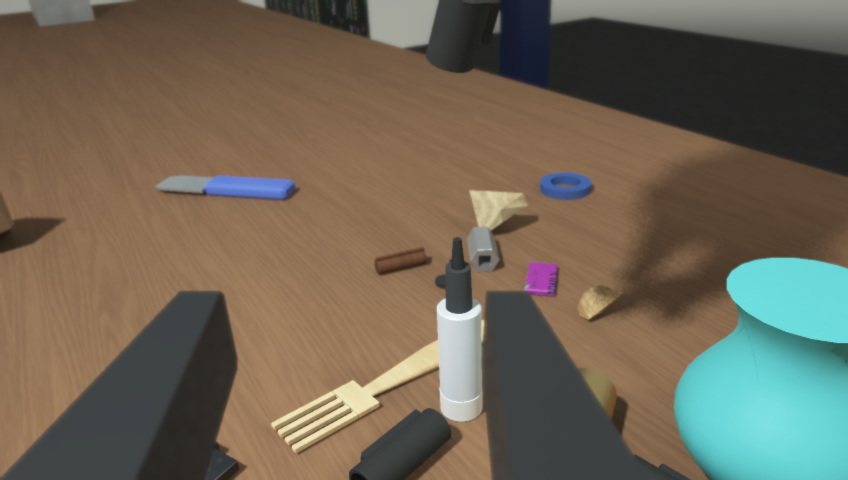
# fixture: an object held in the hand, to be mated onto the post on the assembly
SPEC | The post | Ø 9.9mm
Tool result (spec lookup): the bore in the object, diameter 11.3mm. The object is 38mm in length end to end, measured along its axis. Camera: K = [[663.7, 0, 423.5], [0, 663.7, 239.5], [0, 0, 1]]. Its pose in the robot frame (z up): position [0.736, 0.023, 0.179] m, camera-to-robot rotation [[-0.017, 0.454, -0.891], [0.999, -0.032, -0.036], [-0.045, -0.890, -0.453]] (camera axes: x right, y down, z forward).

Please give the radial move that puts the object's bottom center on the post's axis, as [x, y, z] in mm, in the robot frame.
[-12.7, 1.2, 0.0]
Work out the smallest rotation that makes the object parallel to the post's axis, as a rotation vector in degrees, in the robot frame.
[16, -10, 0]
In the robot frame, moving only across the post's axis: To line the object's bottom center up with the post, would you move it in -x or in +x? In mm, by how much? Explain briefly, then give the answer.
Move right ≈ 1.0 mm, along [0.01, 1.00, 0.00]
Move away from the camera ≈ 12.8 mm, along [-1.00, 0.01, 0.00]
x: 1.0 × 0.01 + 12.8 × -1.0 = -12.8 mm
Answer: 12.8 mm -x
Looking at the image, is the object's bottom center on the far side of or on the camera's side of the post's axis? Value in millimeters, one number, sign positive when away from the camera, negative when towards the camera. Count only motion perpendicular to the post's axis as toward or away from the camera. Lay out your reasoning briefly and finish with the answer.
Bottom at (449, 62), post at (457, 239)
Gap along the axis ≈ 63.0 mm
Pushed straight on, it lands at (454, 256)
Its miss has a component of 17.7 px towards the camera
Scale that way ≈ 1.39 px/mm
Offset = 17.7 / 1.39 = 12.7 mm
Answer: -12.7
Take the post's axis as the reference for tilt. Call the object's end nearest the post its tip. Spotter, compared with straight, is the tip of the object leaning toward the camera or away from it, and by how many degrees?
Away from the camera, 11°
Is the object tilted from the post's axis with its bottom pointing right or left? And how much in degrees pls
16 deg left
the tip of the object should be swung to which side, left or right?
right
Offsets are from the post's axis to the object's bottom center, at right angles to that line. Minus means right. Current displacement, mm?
1.0 mm
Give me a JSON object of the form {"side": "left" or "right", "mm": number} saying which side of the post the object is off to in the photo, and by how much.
{"side": "left", "mm": 1.0}
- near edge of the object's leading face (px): (448, 71)
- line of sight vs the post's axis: 63 deg
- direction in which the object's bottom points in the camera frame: [-0.23, 0.77, 0.60]
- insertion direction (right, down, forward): [0.05, 0.89, 0.45]
